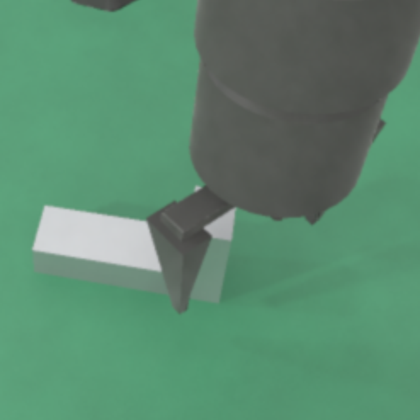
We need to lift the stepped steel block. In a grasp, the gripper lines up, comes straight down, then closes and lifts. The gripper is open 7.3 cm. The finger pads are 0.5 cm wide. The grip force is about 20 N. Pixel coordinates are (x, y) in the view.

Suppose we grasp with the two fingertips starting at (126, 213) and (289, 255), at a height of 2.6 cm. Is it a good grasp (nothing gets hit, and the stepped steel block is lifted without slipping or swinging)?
Yes
